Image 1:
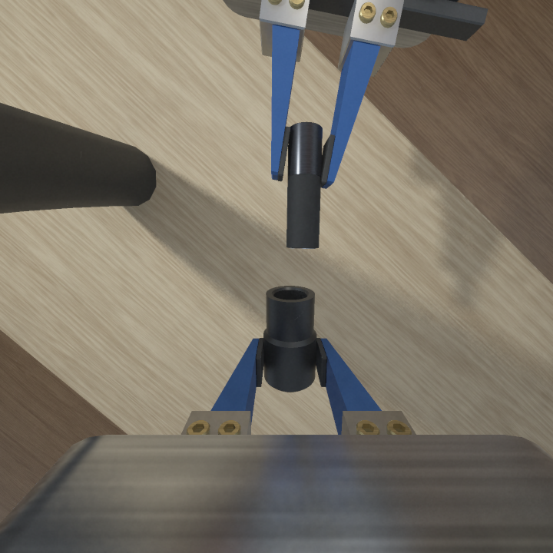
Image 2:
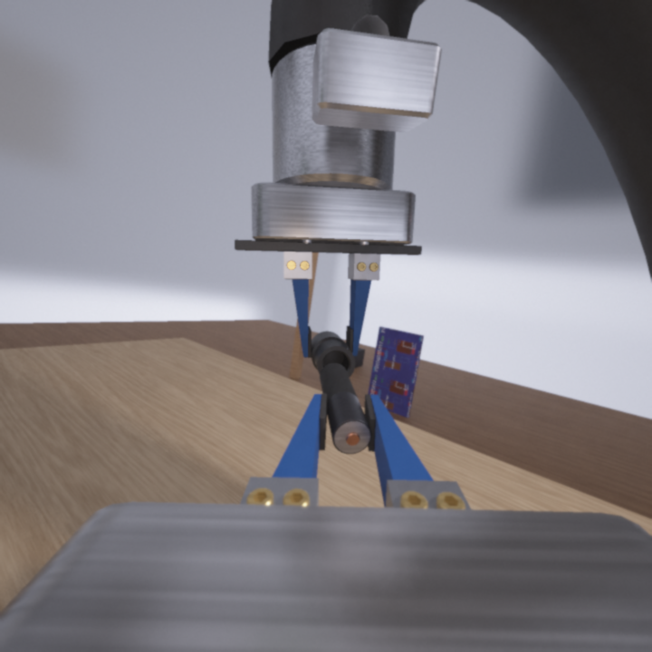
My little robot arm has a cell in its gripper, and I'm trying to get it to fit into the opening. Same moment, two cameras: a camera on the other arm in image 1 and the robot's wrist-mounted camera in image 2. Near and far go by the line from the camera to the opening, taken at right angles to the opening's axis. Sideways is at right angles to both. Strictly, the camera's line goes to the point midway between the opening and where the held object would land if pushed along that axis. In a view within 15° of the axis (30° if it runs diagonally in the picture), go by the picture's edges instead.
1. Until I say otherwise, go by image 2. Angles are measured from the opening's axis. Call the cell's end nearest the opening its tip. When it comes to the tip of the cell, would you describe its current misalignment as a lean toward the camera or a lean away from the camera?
Toward
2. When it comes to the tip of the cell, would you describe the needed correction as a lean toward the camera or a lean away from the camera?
Away
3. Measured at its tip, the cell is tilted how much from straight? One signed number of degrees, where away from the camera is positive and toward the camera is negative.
-6°
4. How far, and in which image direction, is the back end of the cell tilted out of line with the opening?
4° to the left
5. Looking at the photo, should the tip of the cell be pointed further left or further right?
It should be pointed further left.
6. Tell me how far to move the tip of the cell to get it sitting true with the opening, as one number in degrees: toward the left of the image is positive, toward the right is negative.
4°
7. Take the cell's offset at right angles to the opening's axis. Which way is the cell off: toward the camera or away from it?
Toward the camera, 3 mm.
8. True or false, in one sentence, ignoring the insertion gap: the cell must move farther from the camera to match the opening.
True, it must move farther from the camera.
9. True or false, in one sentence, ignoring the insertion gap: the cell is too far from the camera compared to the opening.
False, it is not too far from the camera.
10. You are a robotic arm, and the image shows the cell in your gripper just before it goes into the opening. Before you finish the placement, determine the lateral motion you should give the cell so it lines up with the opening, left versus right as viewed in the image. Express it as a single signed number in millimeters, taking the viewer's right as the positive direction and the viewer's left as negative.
+4 mm
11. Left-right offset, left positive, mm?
4 mm
